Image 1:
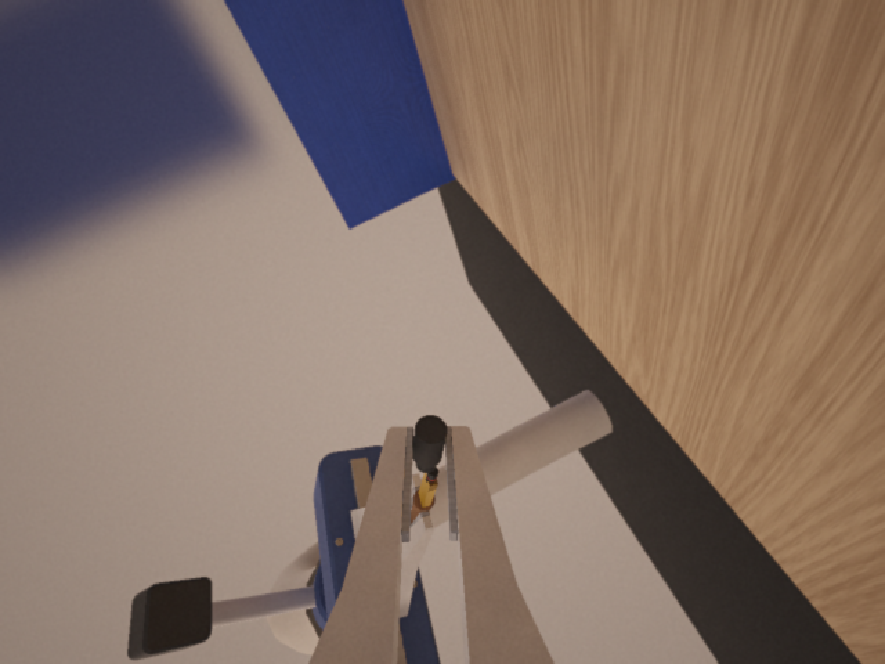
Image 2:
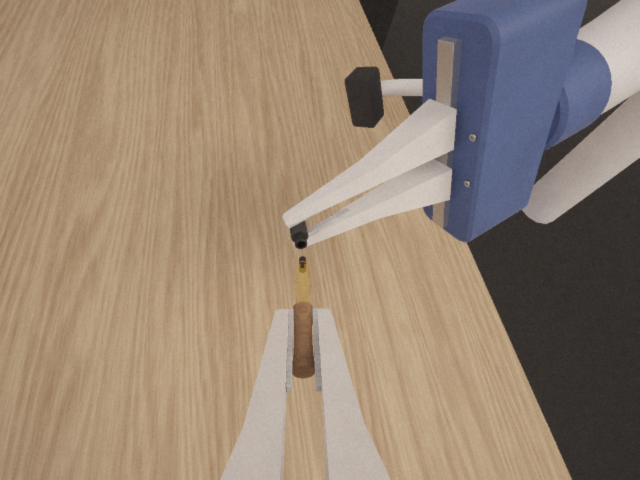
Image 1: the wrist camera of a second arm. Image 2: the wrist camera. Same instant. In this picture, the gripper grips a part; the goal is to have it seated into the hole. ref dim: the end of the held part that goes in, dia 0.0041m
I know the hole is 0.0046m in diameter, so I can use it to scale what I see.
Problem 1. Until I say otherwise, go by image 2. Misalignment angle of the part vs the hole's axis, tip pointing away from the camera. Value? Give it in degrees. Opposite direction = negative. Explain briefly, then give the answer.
If it were straight, the part would be seen about 43° from end-on
It's seen about 42° from end-on
Its tail end leans 43 - 42 = 1° nearer to the camera, so its tip points further from the camera
Answer: 1

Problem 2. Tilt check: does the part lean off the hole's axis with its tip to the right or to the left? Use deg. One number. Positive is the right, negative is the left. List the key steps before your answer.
Tip at (302, 258)
50 mm back along its center line: (303, 335)
If it were straight, that would be at (316, 334)
The difference has a component of 12.8 px to the left
At about 2.29 px/mm, that's 12.8 / 2.29 = 5.6 mm
Its tail end leans asin(5.6 / 50) = 6° that way, so its tip points to the right
Answer: 6

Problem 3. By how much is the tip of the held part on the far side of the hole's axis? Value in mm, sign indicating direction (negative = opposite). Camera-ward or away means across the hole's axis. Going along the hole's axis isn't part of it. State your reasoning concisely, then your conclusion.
Image 2: tip at (302, 258), hole at (301, 244)
Image 1: tip at (433, 471), hole at (425, 463)
Let g be the gap along the axis, d the offset away from image 2's camera, and s the offset to the right in image 2
s ≈ -0.7 mm
In image 2 it looks 7.8 mm out along the axis: 0.64 g + 0.77 d = 7.8
In image 1 it looks 3.2 mm across the axis (right is positive): 0.96 d + 0.28 s = 3.2
Solving: g = 7.9 mm, d = 3.5 mm
Answer: 3.5
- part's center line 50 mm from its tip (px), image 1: (420, 508)
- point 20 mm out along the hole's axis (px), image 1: (422, 488)
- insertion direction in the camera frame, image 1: [0.10, -0.67, -0.73]
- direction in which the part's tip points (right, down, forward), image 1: [0.13, -0.59, -0.80]
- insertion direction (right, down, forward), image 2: [-0.16, -0.62, 0.77]
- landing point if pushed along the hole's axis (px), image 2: (300, 249)
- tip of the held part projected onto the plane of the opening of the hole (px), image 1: (435, 461)

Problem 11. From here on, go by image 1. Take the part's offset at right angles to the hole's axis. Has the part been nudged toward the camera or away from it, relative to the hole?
Away from it

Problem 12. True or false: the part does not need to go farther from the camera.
True
